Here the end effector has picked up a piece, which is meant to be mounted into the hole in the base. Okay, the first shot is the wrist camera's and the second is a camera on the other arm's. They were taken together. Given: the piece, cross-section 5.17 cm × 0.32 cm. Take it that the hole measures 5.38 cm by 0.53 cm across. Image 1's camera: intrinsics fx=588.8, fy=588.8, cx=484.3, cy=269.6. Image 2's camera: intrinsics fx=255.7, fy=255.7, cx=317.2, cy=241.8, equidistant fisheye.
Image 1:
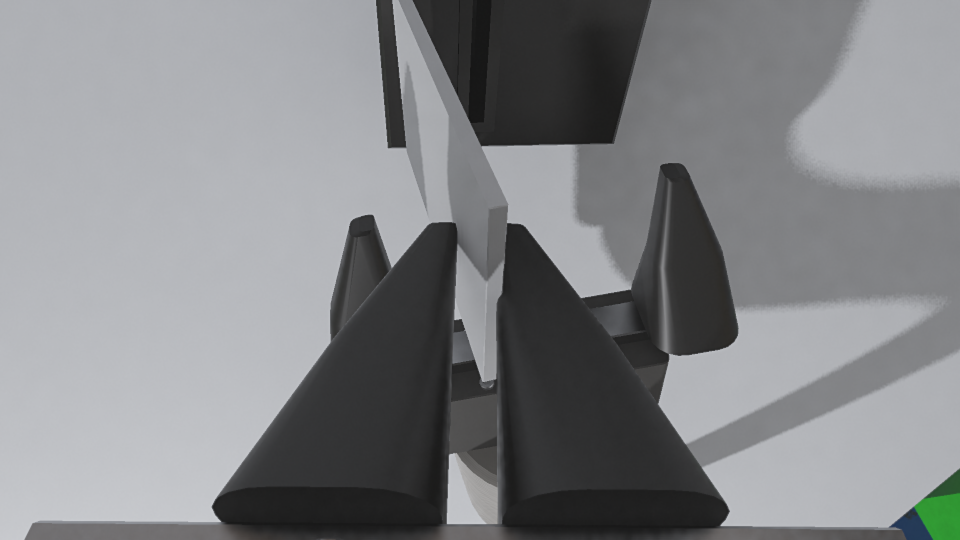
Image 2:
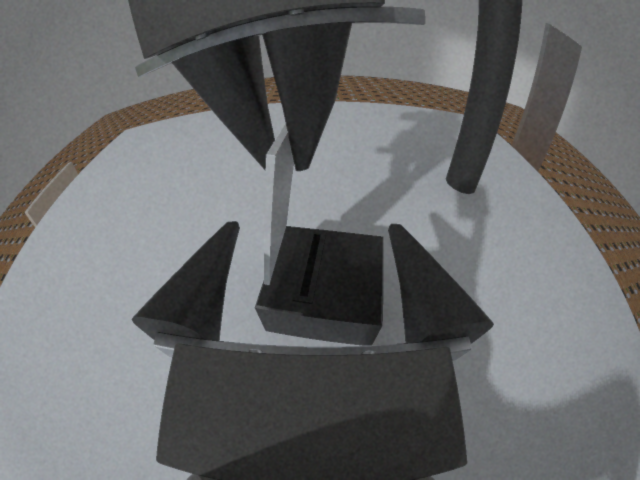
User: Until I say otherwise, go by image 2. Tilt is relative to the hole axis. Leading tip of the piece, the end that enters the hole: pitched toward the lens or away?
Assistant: Away

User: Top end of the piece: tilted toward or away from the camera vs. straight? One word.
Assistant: toward

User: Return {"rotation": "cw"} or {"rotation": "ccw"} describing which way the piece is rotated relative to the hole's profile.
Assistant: {"rotation": "ccw"}

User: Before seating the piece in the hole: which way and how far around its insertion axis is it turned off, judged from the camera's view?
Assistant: counterclockwise 2°

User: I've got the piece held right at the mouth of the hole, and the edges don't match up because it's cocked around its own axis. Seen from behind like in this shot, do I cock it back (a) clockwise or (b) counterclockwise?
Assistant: a

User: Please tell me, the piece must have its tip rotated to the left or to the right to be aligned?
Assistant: To the right.

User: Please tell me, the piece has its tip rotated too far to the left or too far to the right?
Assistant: Too far to the left.

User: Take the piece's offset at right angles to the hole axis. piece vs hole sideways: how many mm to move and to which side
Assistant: 22.2 mm, right

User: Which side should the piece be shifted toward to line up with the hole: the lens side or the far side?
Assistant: the lens side

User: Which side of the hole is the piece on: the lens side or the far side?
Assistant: the far side
